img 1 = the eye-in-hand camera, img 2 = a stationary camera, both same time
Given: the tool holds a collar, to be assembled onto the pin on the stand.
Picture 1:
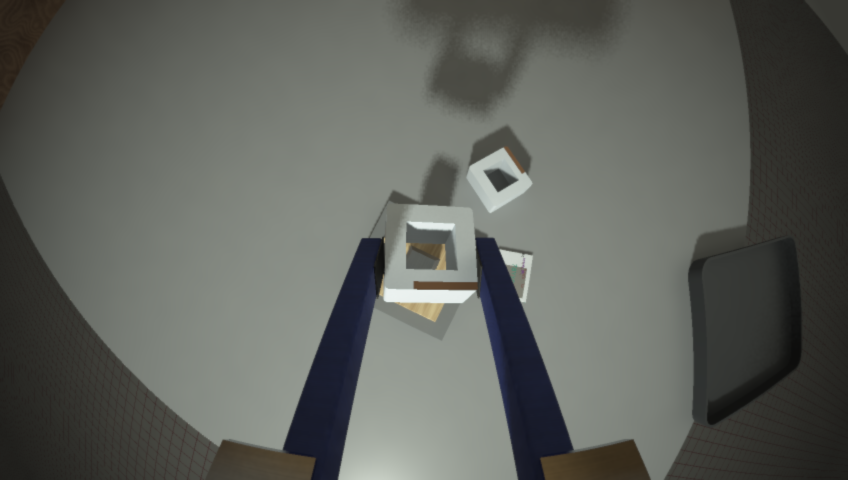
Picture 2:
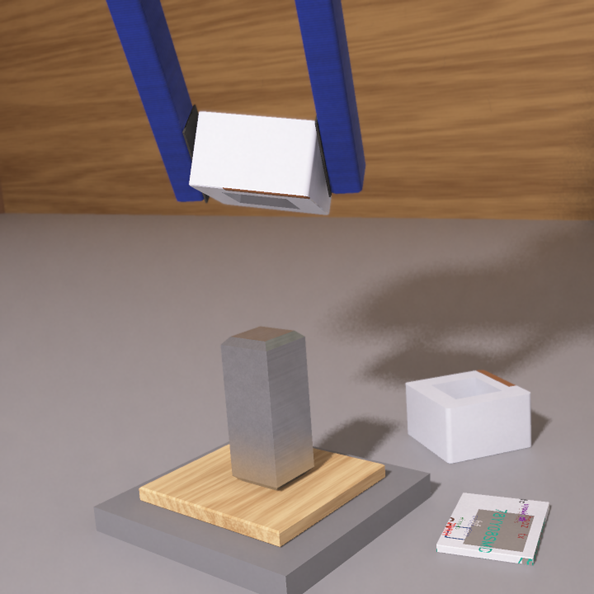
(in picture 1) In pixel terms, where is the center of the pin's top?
(418, 266)
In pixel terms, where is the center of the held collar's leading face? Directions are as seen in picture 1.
(424, 263)
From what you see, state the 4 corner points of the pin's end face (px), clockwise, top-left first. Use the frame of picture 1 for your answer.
(412, 249), (435, 260), (424, 283), (401, 272)
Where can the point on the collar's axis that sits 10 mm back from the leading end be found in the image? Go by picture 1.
(427, 254)
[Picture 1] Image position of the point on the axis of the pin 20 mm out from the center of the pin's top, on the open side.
(417, 263)
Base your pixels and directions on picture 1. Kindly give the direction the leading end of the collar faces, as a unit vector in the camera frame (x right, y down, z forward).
[-0.14, 0.40, 0.91]
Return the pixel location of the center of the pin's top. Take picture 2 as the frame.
(262, 333)
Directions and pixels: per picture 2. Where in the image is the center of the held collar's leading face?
(262, 201)
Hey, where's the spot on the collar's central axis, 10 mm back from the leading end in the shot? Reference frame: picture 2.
(267, 163)
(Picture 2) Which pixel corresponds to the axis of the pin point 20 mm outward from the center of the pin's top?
(256, 261)
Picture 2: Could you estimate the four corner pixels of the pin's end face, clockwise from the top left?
(230, 336), (260, 326), (294, 330), (264, 341)
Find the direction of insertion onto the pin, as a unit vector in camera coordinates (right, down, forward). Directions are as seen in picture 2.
[0.07, 0.98, 0.19]
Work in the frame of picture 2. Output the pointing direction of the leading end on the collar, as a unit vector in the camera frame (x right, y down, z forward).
[-0.13, 0.99, -0.02]
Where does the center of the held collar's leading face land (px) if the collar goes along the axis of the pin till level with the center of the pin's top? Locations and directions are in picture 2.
(272, 334)
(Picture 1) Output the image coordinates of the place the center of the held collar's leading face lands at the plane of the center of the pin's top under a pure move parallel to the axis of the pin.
(424, 269)
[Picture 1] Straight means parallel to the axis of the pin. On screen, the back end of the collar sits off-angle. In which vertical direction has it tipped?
Up
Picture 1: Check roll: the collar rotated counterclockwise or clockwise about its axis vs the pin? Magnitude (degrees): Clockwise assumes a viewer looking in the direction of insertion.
25.9° counterclockwise
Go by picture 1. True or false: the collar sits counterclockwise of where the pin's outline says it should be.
True.
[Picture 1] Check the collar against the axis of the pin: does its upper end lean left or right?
right
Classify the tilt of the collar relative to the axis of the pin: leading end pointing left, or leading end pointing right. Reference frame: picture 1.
left
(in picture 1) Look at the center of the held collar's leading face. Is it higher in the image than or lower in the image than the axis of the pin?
lower
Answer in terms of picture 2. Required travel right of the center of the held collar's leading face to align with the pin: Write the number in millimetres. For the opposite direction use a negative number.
-2.7
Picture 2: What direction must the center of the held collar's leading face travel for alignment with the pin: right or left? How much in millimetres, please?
2.7 mm left
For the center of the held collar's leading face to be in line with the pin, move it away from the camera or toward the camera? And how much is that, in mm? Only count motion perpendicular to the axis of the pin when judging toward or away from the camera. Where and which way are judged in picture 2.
2.4 mm away
